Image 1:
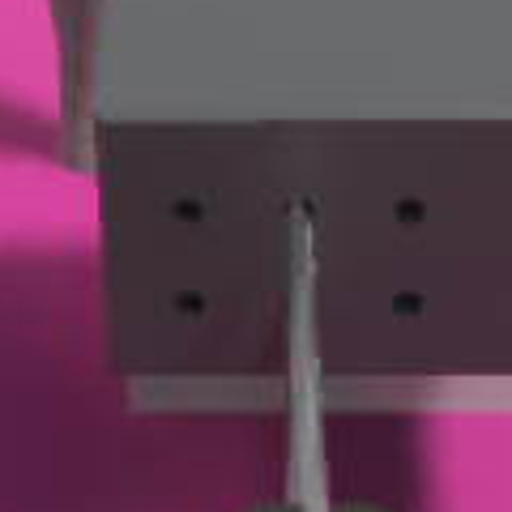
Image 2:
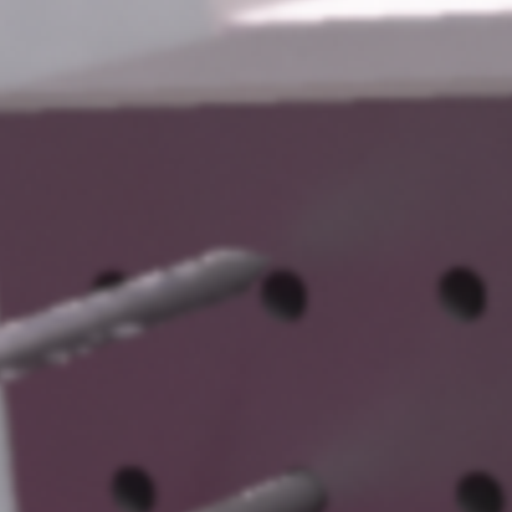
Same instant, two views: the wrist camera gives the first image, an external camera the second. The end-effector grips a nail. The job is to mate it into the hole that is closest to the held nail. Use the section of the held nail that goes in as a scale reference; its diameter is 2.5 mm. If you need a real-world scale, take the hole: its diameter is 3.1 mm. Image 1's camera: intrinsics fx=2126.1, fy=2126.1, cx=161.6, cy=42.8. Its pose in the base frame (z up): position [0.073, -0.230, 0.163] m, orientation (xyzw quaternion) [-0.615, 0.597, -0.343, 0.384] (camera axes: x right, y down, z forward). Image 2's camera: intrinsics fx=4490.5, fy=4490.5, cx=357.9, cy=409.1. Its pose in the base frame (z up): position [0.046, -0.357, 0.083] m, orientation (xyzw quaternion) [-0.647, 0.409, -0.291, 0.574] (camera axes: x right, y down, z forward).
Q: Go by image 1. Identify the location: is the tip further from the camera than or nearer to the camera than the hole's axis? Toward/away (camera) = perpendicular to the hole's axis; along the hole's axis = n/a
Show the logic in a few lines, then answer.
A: Image 1: tip at (295, 200), hole at (297, 212)
Image 2: tip at (267, 260), hole at (283, 295)
Let g be the gap along the axis, d the offset away from image 1's camera, and s the offset to the right in image 1
s ≈ -0.2 mm
In image 1 it looks -1.2 mm out along the axis: 0.54 g + 0.84 d = -1.2
In image 2 it looks -2.1 mm across the axis (down is positive): 0.96 d + 0.27 s = -2.1
Solving: g = 1.1 mm, d = -2.1 mm
Answer: nearer
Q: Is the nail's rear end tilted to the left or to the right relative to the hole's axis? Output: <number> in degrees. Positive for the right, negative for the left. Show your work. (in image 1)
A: Tip at (295, 200)
30 mm back along its center line: (305, 388)
If it were straight, that would be at (297, 386)
The difference has a component of 8.7 px to the right
At about 11.58 px/mm, that's 8.7 / 11.58 = 0.8 mm
Its rear end leans asin(0.8 / 30) = 2° that way, so its tip points to the left
Answer: 2
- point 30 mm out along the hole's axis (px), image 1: (299, 398)
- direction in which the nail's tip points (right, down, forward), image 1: [0.03, -0.48, 0.88]
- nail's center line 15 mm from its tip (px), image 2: (123, 311)
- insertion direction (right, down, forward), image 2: [0.50, -0.19, 0.85]
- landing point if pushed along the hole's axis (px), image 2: (277, 257)
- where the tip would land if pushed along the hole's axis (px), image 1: (295, 194)
